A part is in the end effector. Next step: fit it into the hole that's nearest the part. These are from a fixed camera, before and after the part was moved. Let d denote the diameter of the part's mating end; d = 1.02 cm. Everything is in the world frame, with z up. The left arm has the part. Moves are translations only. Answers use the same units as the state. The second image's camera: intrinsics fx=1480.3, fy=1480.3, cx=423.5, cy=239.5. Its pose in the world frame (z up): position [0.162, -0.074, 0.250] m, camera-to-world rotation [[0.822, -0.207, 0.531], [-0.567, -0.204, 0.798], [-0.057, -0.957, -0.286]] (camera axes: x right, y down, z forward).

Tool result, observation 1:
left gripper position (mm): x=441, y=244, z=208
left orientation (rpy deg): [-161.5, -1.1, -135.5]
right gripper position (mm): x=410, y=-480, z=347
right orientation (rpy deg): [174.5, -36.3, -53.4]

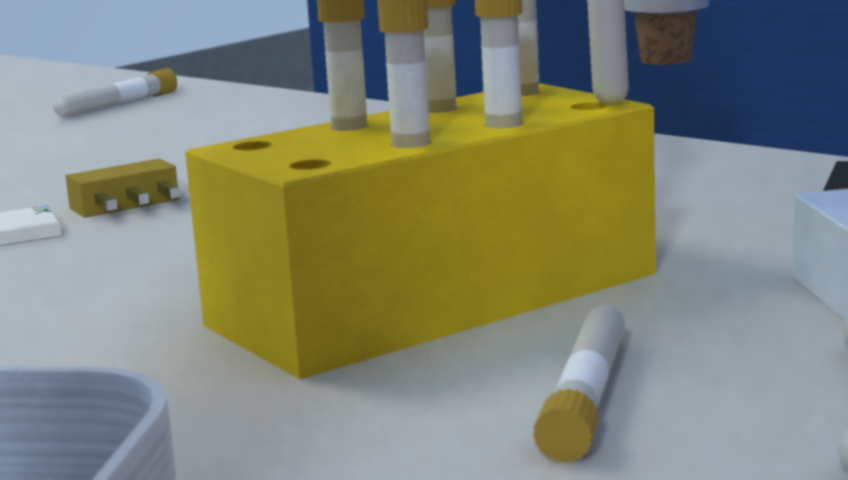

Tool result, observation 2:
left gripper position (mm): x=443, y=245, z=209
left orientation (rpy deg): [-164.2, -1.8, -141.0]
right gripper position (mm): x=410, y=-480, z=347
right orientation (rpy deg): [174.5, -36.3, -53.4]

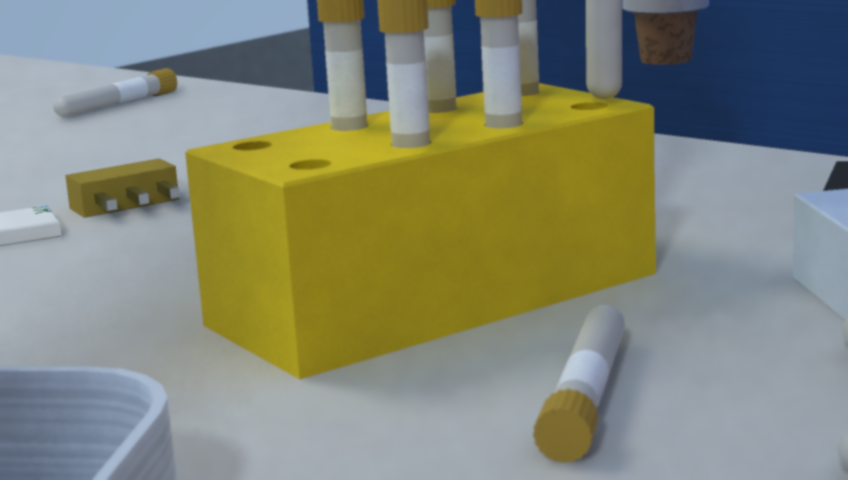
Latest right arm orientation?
[174.5, -36.3, -53.4]
